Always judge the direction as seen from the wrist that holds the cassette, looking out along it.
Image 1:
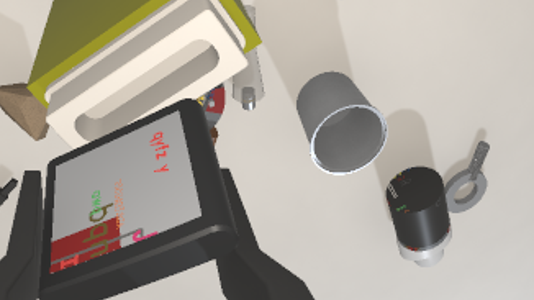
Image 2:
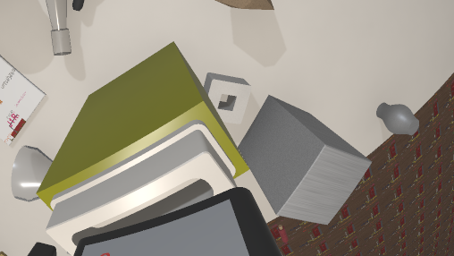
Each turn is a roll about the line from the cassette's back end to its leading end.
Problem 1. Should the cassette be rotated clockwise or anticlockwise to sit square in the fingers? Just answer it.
clockwise
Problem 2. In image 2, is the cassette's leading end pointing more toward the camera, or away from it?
away
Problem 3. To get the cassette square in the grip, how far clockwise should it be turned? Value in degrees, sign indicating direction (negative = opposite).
+30.5
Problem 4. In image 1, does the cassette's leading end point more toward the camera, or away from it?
away
